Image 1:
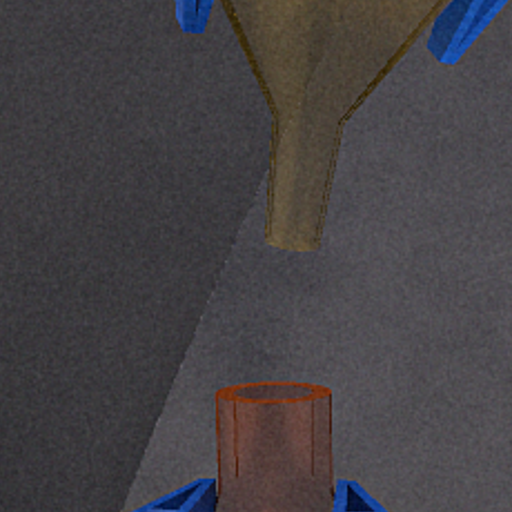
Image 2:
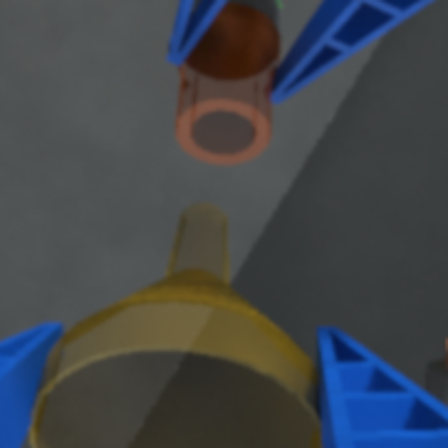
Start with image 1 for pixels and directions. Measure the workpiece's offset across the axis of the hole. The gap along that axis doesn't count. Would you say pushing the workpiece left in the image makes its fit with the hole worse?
No
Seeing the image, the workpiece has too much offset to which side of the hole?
The right
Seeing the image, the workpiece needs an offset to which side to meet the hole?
The left
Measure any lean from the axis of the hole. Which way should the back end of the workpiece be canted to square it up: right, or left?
It should be canted left.
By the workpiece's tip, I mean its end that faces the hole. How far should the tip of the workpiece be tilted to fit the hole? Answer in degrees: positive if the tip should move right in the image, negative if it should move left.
+7.1°
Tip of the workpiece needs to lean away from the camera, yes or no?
No
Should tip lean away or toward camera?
toward
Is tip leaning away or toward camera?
away
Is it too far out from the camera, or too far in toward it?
Too far in toward the camera, 1.3 mm.
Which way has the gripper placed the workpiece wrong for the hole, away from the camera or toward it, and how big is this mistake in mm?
Toward the camera, 1.3 mm.
